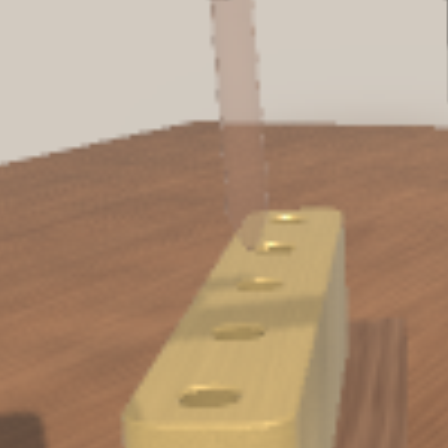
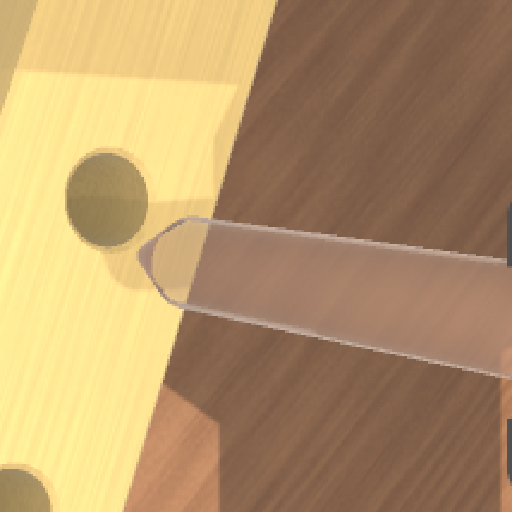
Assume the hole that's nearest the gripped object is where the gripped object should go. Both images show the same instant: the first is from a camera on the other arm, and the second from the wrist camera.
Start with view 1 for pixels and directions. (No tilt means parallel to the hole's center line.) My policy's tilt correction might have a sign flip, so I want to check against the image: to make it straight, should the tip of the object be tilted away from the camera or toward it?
The tip should be tilted away from the camera.
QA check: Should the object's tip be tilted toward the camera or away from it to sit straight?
The tip should be tilted 5° away from the camera.
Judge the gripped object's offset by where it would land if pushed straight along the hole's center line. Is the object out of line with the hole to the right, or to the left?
left
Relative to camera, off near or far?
Far
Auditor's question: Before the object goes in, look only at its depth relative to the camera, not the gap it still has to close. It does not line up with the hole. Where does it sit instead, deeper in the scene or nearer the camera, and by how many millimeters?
Deeper in the scene, 5.3 mm
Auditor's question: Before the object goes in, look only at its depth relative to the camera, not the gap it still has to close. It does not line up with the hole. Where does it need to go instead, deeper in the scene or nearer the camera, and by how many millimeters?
Nearer the camera, 5.3 mm
